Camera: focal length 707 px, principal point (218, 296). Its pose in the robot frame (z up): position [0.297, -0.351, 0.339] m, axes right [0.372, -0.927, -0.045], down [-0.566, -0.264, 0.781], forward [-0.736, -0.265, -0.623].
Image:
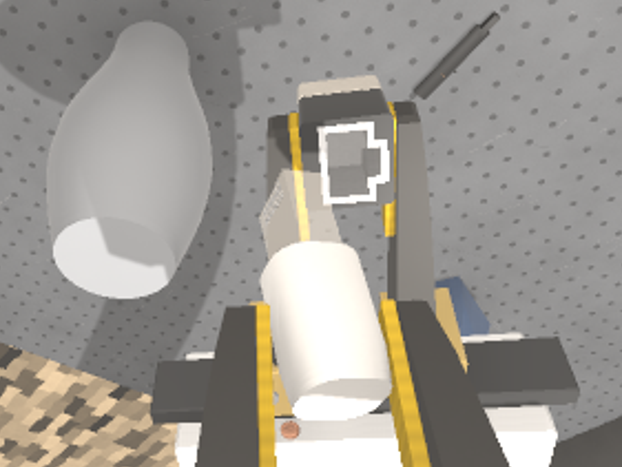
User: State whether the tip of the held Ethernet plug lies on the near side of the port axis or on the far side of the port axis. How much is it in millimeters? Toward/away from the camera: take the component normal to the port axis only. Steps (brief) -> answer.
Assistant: Tip at (289, 194), port at (347, 164)
Gap along the axis ≈ 10.2 mm
Pushed straight in, it lands at (289, 172)
Its miss has a component of 1.0 px to the far side
Scale that way ≈ 5.38 px/mm
Offset = 1.0 / 5.38 = 0.2 mm
So: far side, 0.2 mm
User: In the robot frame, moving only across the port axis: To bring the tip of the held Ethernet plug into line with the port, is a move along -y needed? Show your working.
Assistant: Move right ≈ 10.2 mm, along [0.53, -0.85, -0.01]
Move to the far side ≈ -0.2 mm, along [-0.80, -0.50, 0.34]
y: 10.2 × -0.85 + -0.2 × -0.5 = -8.6 mm
So: yes
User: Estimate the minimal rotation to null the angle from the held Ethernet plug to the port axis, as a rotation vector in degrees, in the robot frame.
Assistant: [-21, 18, 3]
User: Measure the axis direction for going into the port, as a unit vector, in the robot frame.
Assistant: [-0.30, -0.17, -0.94]
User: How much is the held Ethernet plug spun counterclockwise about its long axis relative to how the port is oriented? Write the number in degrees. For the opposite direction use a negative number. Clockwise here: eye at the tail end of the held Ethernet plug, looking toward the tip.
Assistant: -23
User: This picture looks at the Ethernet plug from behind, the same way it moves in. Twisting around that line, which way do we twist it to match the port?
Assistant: Counterclockwise.
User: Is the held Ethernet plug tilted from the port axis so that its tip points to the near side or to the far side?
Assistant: near side
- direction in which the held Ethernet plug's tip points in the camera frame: [-0.14, -0.82, 0.56]
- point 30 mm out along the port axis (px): (362, 242)
